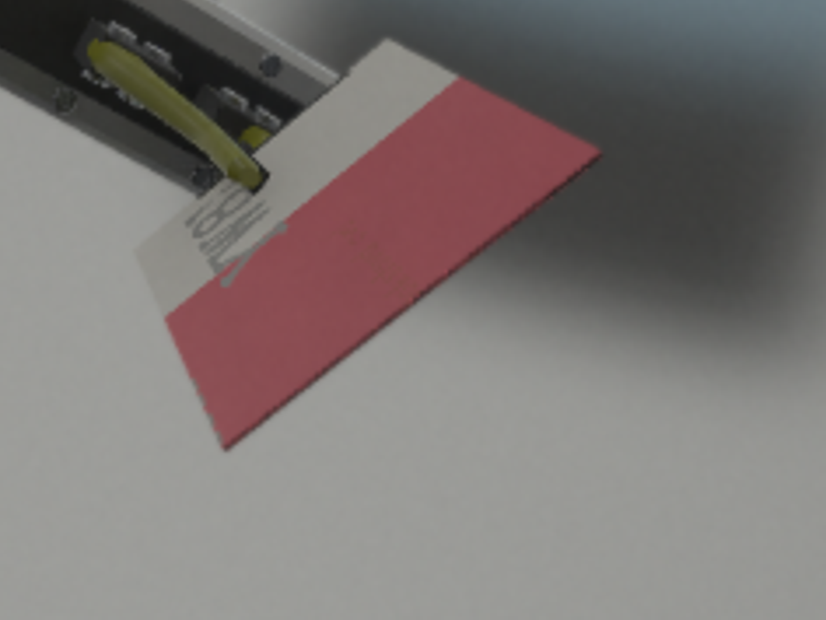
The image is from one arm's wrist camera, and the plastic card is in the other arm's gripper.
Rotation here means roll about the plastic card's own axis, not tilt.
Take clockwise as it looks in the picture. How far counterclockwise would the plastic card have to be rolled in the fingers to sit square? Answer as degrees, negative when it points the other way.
20
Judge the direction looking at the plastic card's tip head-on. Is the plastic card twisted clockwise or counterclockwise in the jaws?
Clockwise
